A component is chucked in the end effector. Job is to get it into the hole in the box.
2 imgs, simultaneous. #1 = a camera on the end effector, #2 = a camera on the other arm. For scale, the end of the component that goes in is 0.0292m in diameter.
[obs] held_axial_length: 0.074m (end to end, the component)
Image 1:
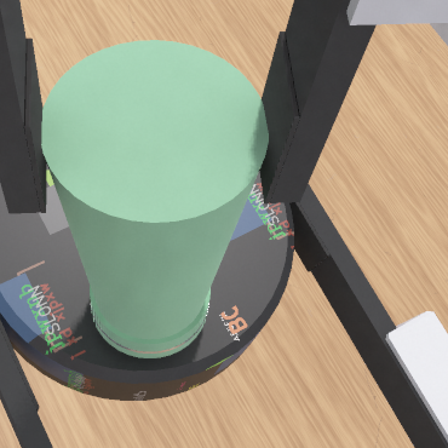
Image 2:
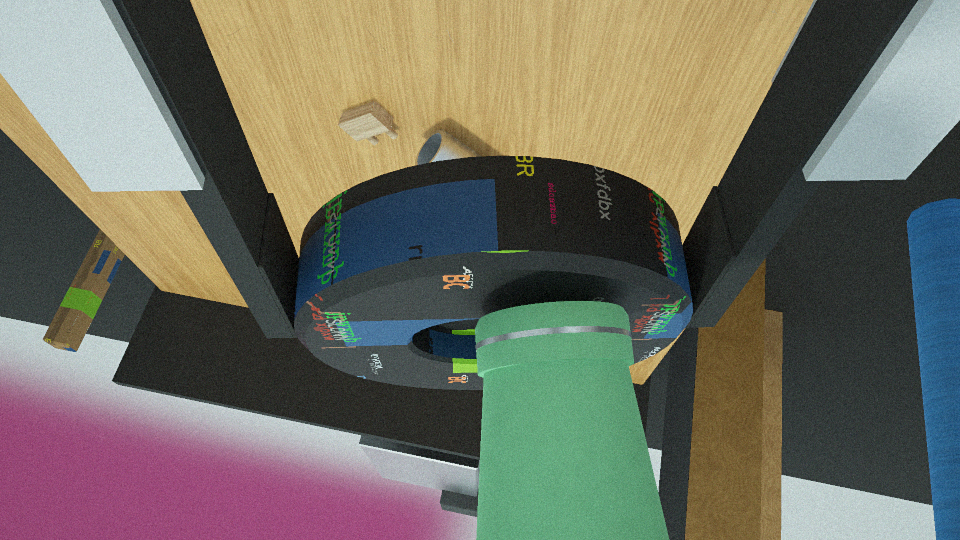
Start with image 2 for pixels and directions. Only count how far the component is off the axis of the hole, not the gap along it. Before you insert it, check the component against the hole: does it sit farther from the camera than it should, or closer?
Closer
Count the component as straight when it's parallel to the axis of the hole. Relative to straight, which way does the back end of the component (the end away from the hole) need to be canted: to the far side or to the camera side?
Camera side
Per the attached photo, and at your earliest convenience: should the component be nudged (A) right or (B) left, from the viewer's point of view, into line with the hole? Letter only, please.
B
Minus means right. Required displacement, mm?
15 mm
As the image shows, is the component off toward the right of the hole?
Yes
